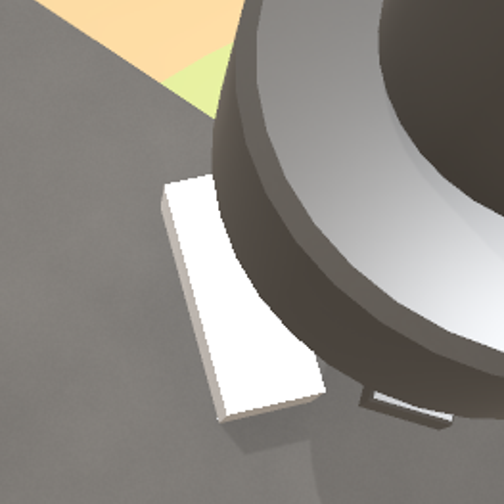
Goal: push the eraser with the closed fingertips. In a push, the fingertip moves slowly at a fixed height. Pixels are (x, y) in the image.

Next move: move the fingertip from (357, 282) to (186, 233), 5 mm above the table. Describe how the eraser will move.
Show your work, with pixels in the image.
In the image, it goes mostly left.
The center of mass is at (238, 293).
The push's line passes above the center of mass.
Pushing left, above the center of mass, turns it counterclockwise.
Answer: It slides, and turns counterclockwise by about 40° (seen from above).
